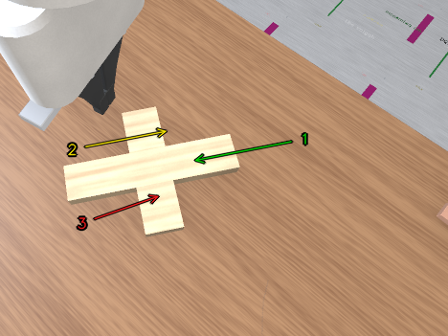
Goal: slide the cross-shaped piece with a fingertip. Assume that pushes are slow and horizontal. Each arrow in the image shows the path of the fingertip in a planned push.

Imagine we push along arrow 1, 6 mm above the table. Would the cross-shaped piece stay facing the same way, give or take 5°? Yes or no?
Yes
